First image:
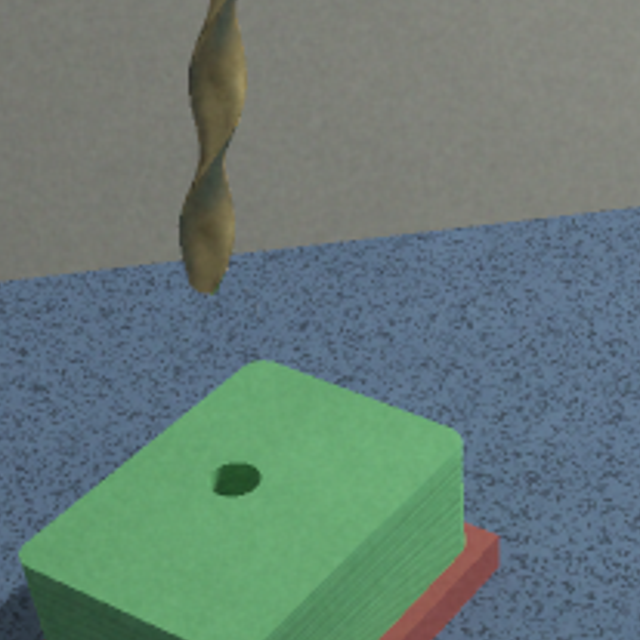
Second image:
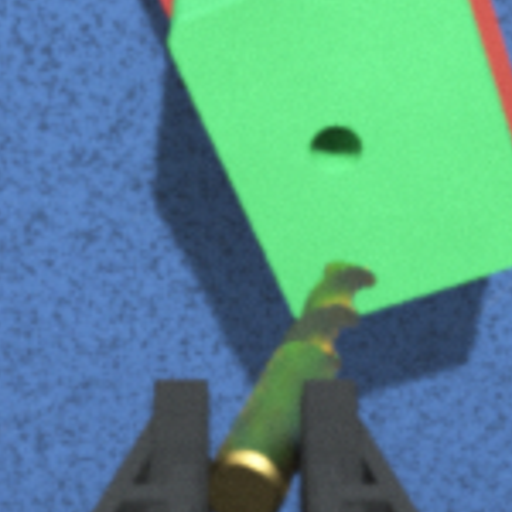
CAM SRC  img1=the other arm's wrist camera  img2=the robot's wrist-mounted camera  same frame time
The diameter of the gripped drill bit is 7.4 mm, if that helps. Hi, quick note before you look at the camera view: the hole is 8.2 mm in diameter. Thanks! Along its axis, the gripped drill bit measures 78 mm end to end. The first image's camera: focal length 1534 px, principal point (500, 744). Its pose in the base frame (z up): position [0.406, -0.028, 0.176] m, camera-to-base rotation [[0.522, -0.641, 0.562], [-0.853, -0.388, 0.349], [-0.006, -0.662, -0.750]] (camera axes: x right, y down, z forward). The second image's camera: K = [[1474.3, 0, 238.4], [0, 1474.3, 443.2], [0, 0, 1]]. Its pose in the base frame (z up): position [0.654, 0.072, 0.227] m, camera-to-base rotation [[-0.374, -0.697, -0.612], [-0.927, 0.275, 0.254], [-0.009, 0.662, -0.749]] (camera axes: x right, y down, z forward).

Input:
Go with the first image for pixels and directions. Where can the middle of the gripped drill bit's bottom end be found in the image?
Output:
(202, 287)

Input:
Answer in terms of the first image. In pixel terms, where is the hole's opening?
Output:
(234, 479)

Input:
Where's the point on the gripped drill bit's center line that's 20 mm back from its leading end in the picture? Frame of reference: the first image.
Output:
(213, 132)

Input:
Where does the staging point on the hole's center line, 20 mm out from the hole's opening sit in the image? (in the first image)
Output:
(215, 368)

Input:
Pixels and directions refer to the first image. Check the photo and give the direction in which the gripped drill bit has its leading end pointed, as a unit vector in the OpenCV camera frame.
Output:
[-0.16, 0.87, 0.46]

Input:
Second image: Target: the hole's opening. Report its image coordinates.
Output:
(335, 149)

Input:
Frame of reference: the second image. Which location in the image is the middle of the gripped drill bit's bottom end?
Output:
(350, 275)

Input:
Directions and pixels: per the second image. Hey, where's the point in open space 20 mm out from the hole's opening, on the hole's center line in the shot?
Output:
(341, 220)

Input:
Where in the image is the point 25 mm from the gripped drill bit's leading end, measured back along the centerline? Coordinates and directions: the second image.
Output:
(325, 326)

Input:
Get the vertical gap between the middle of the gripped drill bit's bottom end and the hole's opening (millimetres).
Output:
33 mm

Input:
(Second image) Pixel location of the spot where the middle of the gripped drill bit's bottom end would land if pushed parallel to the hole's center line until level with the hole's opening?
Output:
(340, 149)

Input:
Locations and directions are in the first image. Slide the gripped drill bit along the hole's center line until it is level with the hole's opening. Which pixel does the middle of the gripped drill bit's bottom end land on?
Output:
(236, 481)

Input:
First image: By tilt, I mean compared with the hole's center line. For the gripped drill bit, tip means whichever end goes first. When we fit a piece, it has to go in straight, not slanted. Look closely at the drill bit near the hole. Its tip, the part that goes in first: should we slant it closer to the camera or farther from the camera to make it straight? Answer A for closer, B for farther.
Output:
B

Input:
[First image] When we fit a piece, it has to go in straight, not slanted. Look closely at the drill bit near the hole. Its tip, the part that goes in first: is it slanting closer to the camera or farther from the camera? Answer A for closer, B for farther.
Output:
A

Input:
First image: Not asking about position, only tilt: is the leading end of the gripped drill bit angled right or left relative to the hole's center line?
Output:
left

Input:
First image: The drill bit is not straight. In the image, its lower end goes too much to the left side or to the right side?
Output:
left
